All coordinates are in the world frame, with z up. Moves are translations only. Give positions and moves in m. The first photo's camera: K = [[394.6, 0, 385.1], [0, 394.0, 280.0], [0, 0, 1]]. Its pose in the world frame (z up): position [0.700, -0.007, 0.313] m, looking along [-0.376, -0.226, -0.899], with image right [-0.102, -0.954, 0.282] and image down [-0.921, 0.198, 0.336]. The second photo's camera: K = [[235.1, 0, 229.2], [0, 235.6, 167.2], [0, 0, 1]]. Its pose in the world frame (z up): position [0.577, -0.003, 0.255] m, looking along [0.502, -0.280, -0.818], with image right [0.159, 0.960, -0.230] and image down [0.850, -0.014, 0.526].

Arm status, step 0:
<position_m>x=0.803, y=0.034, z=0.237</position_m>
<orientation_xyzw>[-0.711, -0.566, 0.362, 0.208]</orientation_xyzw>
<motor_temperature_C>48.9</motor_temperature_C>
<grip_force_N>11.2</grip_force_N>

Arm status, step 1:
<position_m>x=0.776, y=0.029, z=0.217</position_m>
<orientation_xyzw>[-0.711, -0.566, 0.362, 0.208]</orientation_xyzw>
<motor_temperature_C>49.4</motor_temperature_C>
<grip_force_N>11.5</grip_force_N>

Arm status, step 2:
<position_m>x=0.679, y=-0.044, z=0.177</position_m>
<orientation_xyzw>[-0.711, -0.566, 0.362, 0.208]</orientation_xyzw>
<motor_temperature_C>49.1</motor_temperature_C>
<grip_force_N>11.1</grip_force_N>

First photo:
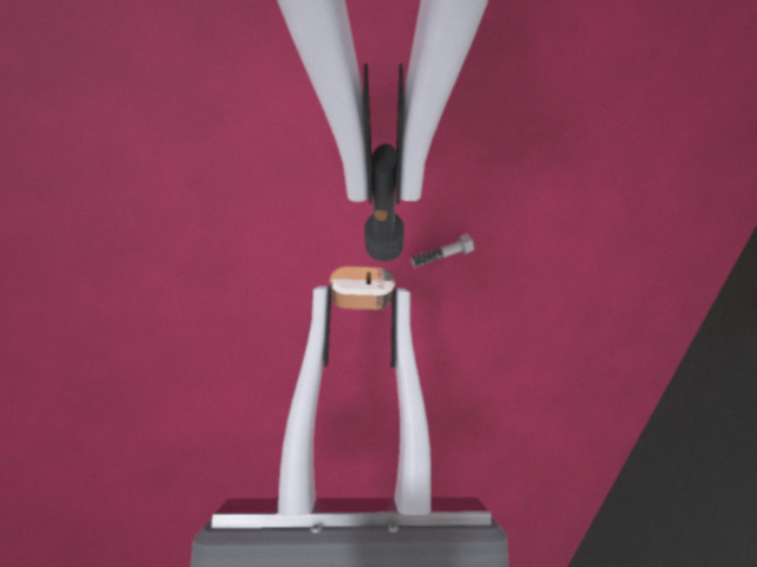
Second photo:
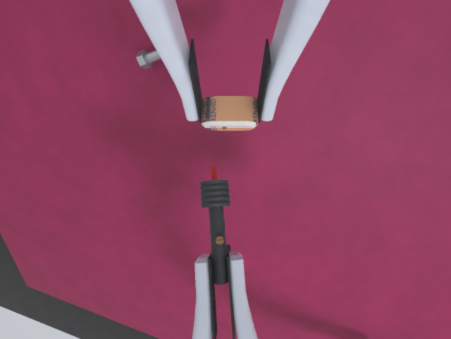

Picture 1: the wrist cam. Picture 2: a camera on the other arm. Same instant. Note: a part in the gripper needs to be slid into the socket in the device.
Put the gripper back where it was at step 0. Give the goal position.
x=0.803, y=0.034, z=0.237
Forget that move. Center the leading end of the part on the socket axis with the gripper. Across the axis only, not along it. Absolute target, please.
x=0.681, y=-0.039, z=0.173
